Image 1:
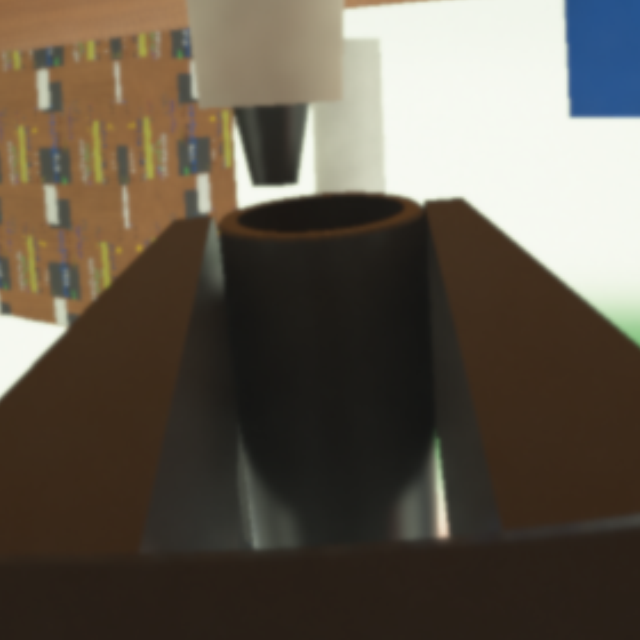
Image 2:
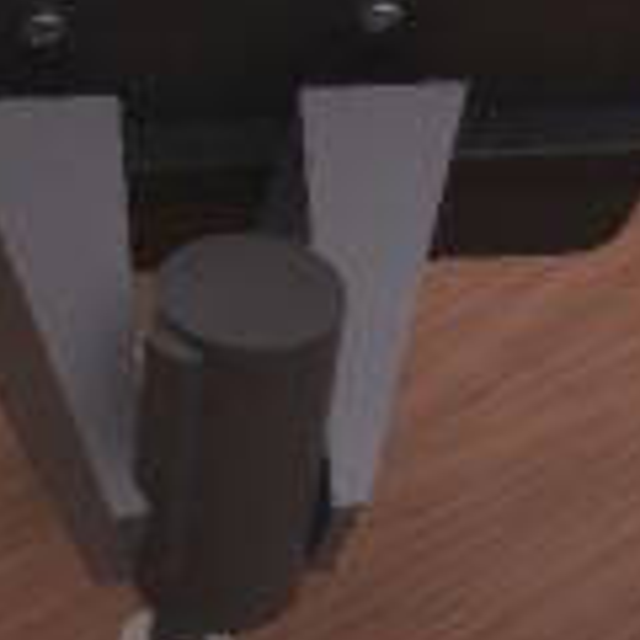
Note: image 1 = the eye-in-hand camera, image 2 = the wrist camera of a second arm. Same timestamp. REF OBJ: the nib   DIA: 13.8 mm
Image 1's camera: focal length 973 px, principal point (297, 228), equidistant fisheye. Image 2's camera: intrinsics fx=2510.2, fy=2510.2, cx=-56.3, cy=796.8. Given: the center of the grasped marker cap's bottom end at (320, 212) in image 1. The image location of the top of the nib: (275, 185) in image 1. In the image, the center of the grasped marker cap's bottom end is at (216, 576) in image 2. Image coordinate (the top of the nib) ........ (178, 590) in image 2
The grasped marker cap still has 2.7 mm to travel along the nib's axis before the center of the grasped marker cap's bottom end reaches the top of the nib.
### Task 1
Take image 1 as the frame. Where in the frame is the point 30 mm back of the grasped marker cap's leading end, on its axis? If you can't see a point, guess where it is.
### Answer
(344, 509)
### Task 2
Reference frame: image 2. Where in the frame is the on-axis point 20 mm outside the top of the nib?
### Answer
(185, 436)
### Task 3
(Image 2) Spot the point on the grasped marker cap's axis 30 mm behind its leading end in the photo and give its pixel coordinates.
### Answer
(243, 351)
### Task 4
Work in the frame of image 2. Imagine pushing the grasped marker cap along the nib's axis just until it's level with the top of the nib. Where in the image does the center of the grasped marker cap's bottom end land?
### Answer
(215, 596)
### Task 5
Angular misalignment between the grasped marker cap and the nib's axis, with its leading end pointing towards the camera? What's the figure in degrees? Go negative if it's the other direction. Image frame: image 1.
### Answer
5
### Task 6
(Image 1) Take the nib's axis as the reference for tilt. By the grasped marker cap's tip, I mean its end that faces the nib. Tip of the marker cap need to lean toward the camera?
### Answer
No
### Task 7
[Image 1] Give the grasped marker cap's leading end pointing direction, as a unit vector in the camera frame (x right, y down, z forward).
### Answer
[-0.09, -0.97, -0.23]
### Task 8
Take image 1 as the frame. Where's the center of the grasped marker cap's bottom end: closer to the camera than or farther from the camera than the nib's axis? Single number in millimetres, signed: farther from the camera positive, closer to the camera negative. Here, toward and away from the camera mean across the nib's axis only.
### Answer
1.4
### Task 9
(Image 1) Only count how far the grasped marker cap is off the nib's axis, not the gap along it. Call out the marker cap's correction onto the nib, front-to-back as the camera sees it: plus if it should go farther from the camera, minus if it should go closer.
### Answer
-1.4 mm
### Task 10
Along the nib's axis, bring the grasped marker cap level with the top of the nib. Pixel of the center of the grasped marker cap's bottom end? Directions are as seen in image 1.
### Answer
(319, 181)
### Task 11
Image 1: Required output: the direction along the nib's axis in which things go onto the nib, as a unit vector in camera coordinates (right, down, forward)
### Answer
[-0.05, -0.99, -0.14]
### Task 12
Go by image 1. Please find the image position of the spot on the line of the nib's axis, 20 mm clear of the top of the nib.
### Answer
(287, 405)
